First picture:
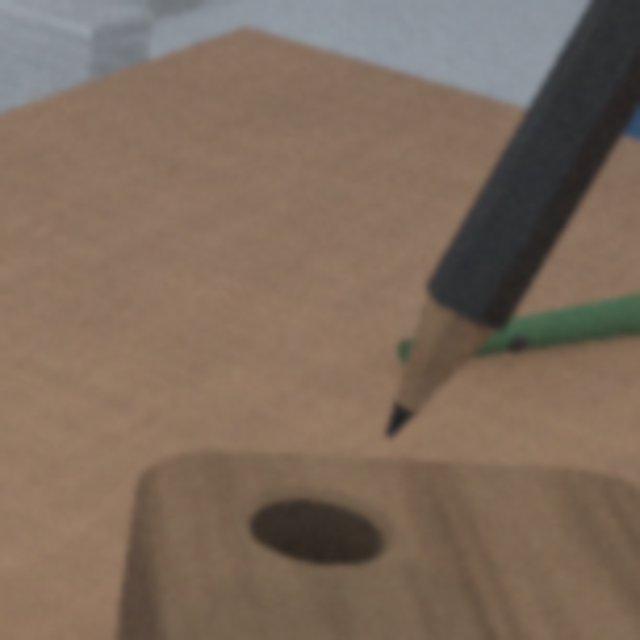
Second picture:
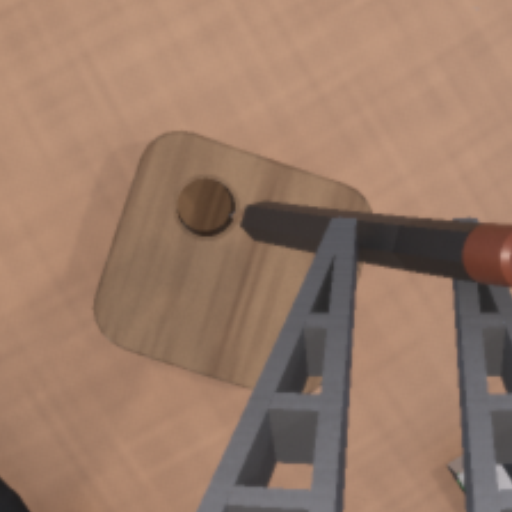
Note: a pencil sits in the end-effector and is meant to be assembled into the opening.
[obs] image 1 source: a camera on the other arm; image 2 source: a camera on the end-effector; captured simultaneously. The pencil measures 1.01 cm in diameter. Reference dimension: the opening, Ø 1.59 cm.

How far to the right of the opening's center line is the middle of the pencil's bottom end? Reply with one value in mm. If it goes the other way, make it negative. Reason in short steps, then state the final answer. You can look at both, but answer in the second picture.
Leading end at (231, 215), opening at (206, 207)
Gap along the axis ≈ 12.1 mm
Pushed straight in, it lands at (228, 213)
Its miss has a component of 22.6 px to the right
Scale that way ≈ 3.71 px/mm
Offset = 22.6 / 3.71 = 6.1 mm
Answer: 6.1

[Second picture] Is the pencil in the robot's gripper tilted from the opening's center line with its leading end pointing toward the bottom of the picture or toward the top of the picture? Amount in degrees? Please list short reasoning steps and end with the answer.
Leading end at (231, 215)
50 mm back along its center line: (326, 231)
If it were straight, that would be at (243, 226)
The difference has a component of 4.3 px toward the bottom of the picture
At about 4.76 px/mm, that's 4.3 / 4.76 = 0.9 mm
Its tail end leans asin(0.9 / 50) = 1° that way, so its leading end points toward the top of the picture
Answer: Up, 1°

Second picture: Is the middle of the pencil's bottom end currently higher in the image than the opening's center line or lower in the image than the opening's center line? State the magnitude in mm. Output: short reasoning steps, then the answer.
Leading end at (231, 215), opening at (206, 207)
Gap along the axis ≈ 12.1 mm
Pushed straight in, it lands at (228, 213)
Its miss has a component of 5.0 px toward the bottom of the picture
Scale that way ≈ 3.68 px/mm
Offset = 5.0 / 3.68 = 1.4 mm
Answer: Lower, 1.4 mm

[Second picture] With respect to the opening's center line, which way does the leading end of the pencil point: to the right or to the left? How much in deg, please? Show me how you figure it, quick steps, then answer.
Leading end at (231, 215)
50 mm back along its center line: (326, 231)
If it were straight, that would be at (243, 226)
The difference has a component of 83.8 px to the right
At about 4.81 px/mm, that's 83.8 / 4.81 = 17.4 mm
Its tail end leans asin(17.4 / 50) = 20° that way, so its leading end points to the left
Answer: Left, 20°
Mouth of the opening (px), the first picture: (317, 524)
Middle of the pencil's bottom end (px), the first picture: (388, 436)
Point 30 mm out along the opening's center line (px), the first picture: (363, 293)
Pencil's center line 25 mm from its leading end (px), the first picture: (501, 244)
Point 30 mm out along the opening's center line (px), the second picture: (209, 212)
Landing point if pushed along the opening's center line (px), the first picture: (369, 525)

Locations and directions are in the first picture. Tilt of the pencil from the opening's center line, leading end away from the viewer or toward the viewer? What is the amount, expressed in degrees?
Toward, 10°

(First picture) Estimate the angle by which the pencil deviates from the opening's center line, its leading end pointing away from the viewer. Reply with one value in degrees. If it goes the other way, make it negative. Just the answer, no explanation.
-10
